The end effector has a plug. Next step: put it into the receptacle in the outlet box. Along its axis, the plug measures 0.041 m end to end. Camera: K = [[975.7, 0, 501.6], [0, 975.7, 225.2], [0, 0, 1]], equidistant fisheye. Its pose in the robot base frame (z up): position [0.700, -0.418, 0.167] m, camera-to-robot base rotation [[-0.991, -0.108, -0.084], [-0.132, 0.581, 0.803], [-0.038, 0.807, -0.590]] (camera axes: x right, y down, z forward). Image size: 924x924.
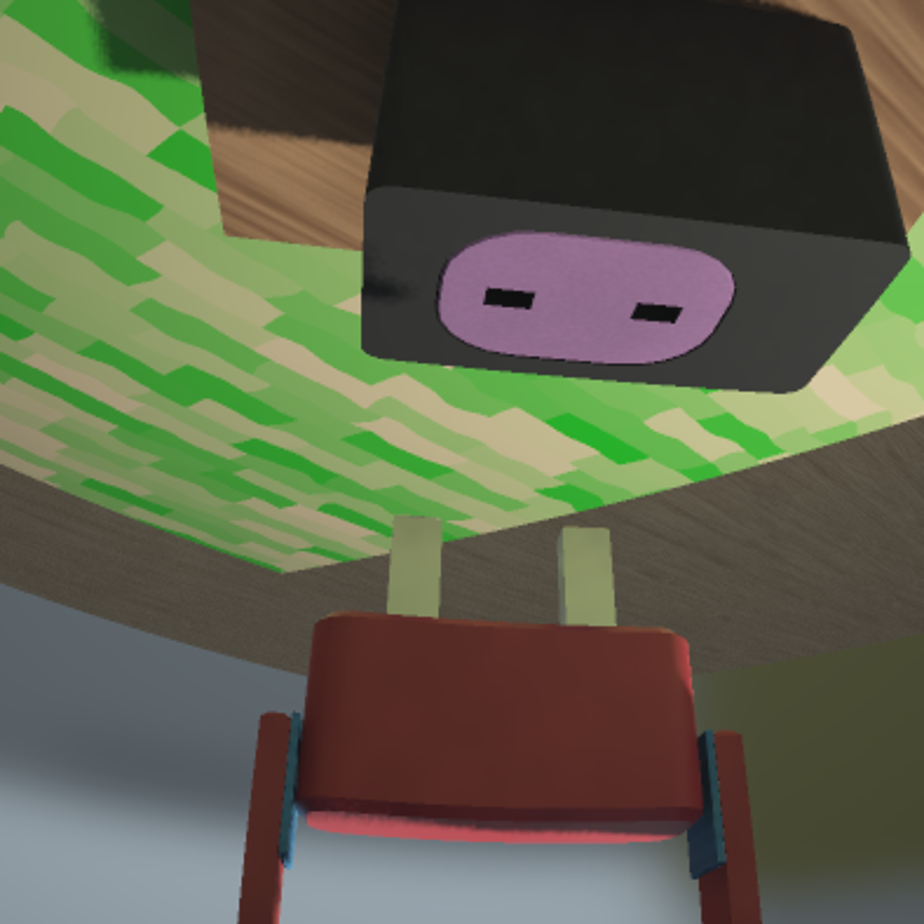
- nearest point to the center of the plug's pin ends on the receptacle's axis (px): x=584, y=524

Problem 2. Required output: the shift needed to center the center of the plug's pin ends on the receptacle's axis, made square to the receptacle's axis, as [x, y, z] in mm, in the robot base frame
[-10.4, -3.9, 0.0]

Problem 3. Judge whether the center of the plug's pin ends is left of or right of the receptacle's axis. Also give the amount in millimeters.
left, 10.9 mm

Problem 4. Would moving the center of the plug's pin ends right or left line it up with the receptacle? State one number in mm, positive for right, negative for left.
10.9
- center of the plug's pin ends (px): x=500, y=528
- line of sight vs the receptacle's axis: 58°
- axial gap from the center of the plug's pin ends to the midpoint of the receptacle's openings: 33.3 mm

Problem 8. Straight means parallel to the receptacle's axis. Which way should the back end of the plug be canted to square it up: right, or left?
It should be canted left.

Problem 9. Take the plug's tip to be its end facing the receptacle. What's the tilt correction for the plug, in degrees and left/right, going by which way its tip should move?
2° right
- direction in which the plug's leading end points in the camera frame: [0.00, -0.67, 0.74]

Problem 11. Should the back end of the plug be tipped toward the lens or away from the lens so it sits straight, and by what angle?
Away from the lens, 11°

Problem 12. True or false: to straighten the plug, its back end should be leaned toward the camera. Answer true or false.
false
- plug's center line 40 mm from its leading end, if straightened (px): x=487, y=832
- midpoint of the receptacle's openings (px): x=583, y=306

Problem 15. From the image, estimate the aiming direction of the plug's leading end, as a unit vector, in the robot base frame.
[0.01, 0.20, -0.98]

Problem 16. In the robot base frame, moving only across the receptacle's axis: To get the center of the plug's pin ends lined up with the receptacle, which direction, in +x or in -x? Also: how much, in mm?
-x, 10.4 mm

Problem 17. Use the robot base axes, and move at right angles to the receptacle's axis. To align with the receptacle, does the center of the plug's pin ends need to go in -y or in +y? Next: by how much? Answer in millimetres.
-y, 3.9 mm
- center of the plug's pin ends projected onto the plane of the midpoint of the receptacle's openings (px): x=509, y=312

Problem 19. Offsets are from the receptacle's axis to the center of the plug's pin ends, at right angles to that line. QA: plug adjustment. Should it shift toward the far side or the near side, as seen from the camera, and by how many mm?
Near side, 2.2 mm

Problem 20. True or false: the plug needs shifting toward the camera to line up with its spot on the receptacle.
True
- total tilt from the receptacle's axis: 12°
